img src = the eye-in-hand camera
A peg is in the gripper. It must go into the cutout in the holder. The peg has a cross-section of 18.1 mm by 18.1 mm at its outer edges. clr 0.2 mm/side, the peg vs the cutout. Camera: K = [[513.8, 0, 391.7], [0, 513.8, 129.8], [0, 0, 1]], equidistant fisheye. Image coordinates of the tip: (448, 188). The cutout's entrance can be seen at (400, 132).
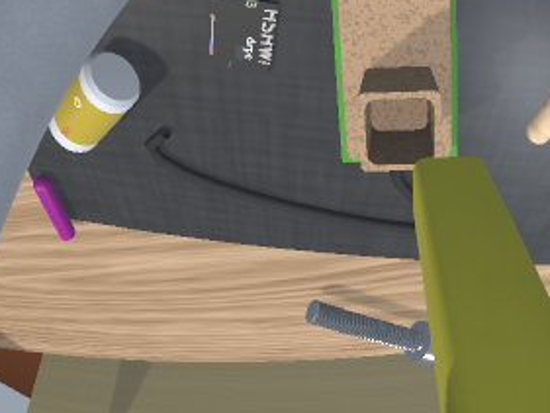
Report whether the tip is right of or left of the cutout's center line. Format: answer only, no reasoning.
Right
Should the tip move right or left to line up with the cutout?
Left
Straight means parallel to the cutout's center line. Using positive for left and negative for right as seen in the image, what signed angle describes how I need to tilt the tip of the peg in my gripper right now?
-2°
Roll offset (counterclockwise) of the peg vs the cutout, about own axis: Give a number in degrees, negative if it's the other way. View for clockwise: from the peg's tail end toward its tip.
-1
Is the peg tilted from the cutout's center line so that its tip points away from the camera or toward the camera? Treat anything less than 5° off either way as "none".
none
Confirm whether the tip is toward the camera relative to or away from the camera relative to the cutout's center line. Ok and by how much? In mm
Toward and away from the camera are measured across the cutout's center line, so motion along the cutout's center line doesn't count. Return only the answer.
Away, 13.3 mm
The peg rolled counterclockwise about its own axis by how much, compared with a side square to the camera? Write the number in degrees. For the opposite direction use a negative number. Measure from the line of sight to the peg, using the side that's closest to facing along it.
-16
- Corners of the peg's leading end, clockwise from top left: (417, 160), (479, 158), (477, 213), (417, 216)
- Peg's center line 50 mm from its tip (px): (484, 312)
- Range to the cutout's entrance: 13.7 cm
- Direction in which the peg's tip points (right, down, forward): [-0.03, -0.32, 0.95]
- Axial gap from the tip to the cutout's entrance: 10.7 mm
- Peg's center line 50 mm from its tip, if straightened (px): (476, 309)
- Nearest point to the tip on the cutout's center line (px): (400, 145)
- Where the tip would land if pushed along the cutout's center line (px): (444, 171)
